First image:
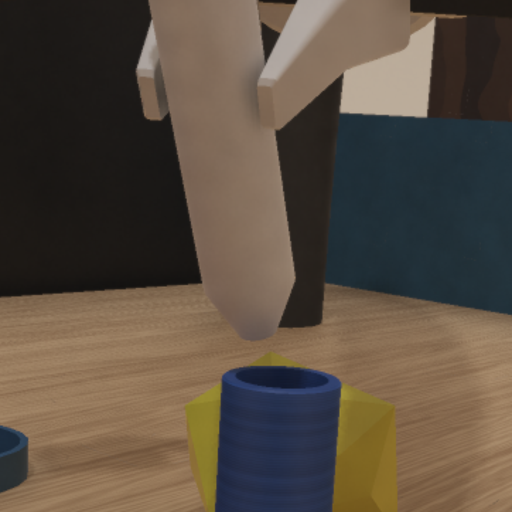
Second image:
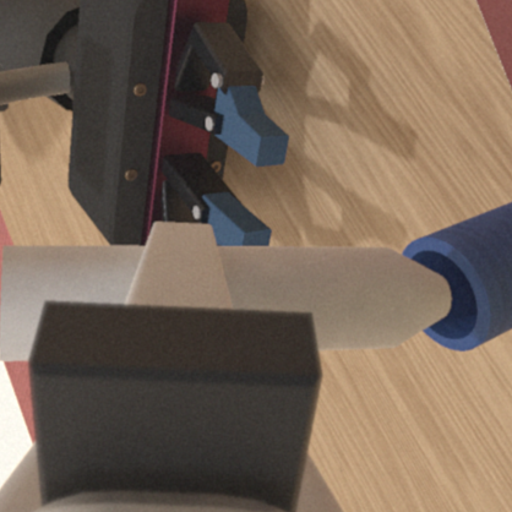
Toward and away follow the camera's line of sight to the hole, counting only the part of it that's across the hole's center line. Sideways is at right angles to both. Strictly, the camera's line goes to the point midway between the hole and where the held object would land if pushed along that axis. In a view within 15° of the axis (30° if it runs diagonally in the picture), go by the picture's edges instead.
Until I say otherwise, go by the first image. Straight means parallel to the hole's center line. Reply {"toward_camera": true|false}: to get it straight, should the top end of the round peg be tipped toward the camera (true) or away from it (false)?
{"toward_camera": false}
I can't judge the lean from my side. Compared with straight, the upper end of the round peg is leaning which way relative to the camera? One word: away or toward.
toward
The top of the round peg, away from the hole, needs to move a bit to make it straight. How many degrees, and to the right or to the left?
11° to the right
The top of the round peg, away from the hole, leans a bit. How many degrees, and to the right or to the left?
11° to the left
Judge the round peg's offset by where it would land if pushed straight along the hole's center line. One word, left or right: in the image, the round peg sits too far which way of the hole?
left
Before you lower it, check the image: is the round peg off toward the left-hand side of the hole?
Yes
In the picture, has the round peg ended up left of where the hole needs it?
Yes
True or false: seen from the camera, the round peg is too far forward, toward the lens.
False
